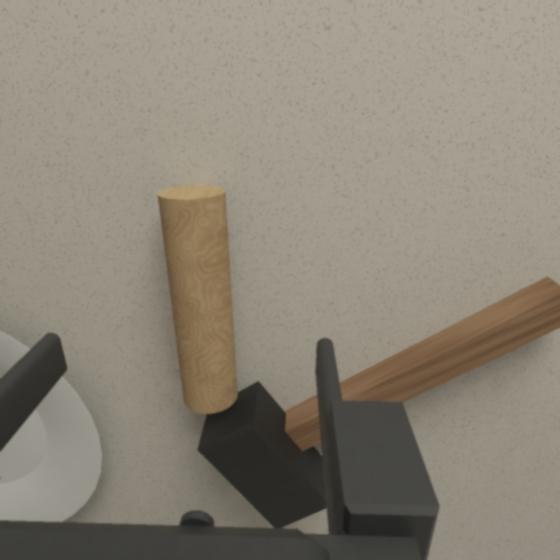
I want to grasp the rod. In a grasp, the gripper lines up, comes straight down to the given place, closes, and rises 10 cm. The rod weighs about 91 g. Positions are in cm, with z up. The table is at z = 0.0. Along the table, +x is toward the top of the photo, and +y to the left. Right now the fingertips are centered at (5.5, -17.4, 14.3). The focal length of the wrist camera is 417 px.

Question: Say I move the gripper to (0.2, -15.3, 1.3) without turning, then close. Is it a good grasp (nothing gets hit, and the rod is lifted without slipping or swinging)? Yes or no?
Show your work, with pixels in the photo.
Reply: Open fingertips: (151, 306) and (269, 308)
Their height above the table: 1.3 cm
Way in: clear.
The fingers overlap it by 2.4 cm from their tips.
Width at the pads: 3.6 cm
Once gripped, the pads press on it head-on.
Weight: about 91 g
Center of mass: (202, 304), 0.5 cm horizontally from the middle of where it's gripped
The pads can hold that.
Answer: Yes

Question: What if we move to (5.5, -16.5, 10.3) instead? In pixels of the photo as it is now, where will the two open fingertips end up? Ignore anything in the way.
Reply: (93, 294) and (286, 297)

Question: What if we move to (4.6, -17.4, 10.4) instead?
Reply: (118, 314) and (309, 318)

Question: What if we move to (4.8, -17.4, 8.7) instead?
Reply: (133, 291) and (308, 294)

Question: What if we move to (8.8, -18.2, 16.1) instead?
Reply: (34, 274) and (359, 280)

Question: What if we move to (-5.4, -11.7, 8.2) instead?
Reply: (60, 455) and (198, 458)

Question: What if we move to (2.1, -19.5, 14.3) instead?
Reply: (149, 438) and (376, 444)
